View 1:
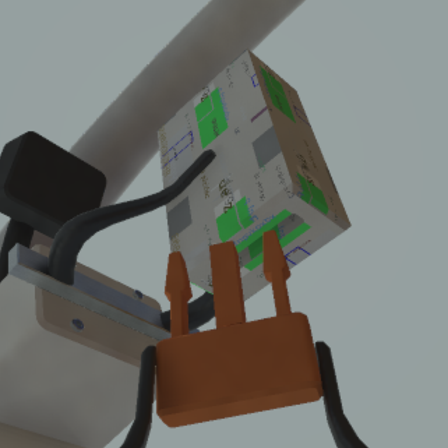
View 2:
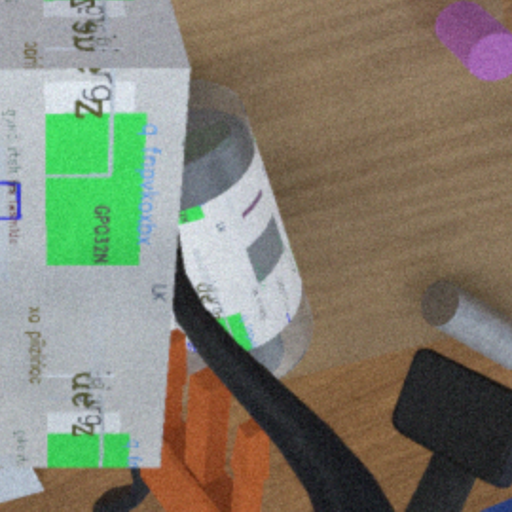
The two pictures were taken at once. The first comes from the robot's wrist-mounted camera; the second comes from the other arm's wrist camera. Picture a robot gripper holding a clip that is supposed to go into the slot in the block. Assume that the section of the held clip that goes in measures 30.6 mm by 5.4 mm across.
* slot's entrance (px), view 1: [260, 245]
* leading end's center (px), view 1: [223, 248]
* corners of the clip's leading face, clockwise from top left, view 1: [168, 253], [274, 229], [279, 242], [174, 265]
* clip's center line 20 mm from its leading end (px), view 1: [230, 316]
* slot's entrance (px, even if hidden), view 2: [80, 332]
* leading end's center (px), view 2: [210, 378]
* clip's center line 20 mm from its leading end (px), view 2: [205, 454]
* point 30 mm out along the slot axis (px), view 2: [79, 442]
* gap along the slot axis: 19.1 mm
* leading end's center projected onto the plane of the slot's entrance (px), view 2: [218, 307]
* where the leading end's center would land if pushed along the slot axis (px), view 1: [213, 195]
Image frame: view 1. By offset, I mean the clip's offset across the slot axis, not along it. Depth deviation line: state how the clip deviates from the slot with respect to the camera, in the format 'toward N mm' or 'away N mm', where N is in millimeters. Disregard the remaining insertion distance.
toward 24.6 mm
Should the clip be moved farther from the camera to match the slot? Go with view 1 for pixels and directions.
Yes
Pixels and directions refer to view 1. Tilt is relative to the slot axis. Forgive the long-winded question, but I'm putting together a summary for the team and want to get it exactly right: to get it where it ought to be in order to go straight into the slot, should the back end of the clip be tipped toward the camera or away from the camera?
Toward
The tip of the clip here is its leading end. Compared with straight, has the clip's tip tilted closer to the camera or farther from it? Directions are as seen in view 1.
Closer to the camera.
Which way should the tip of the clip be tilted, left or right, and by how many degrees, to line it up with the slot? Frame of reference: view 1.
Left, 4 degrees
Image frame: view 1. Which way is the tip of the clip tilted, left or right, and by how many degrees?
Right, 4 degrees
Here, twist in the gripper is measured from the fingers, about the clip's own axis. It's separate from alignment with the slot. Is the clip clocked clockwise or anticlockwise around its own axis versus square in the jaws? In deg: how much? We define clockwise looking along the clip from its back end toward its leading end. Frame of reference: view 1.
14° anticlockwise
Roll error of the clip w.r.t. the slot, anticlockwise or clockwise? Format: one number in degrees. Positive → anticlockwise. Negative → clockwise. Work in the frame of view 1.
-29
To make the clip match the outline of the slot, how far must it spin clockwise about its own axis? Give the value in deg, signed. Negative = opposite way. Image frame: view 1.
-29
